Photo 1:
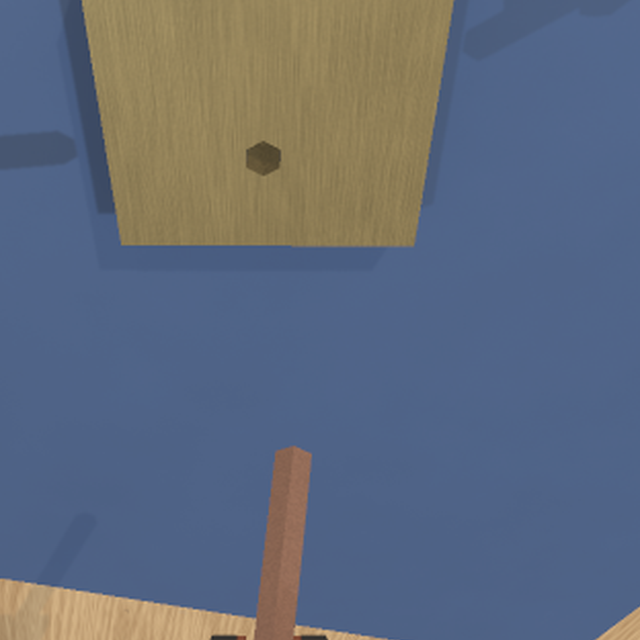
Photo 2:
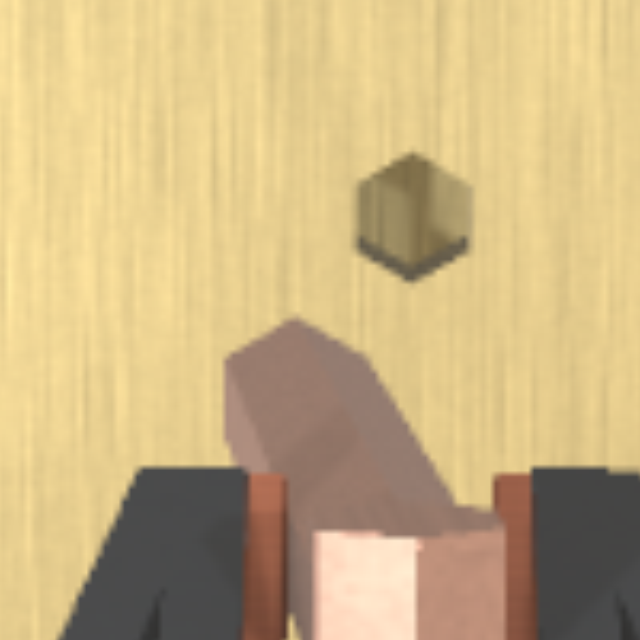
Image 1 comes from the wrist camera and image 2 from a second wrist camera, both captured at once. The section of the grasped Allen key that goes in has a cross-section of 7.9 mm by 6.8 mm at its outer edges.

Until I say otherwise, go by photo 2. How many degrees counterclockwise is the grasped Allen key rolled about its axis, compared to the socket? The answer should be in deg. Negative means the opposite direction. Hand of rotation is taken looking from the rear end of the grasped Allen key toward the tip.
0

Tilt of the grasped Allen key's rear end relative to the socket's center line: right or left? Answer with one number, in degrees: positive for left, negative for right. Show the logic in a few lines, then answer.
Tip at [294, 396]
50 mm back along its center line: [394, 599]
If it were straight, that would be at [267, 599]
The difference has a component of 126.3 px right
At about 26.56 px/mm, that's 126.3 / 26.56 = 4.8 mm
Its rear end leans asin(4.8 / 50) = 6° that way, so its tip points left
Final answer: -6

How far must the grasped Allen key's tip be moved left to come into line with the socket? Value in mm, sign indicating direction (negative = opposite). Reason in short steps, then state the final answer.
Tip at [294, 396], socket at [412, 218]
Gap along the axis ≈ 79.4 mm
Pushed straight in, it lands at [319, 209]
Its miss has a component of 92.4 px left
Scale that way ≈ 15.36 px/mm
Offset = 92.4 / 15.36 = 6.0 mm
Final answer: -6.0
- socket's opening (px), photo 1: [263, 158]
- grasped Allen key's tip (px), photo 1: [293, 457]
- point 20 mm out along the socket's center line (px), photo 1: [263, 225]
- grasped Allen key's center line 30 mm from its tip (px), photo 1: [278, 593]
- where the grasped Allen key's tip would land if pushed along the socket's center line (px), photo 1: [290, 161]

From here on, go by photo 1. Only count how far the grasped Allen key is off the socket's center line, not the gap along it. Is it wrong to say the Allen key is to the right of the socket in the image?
No
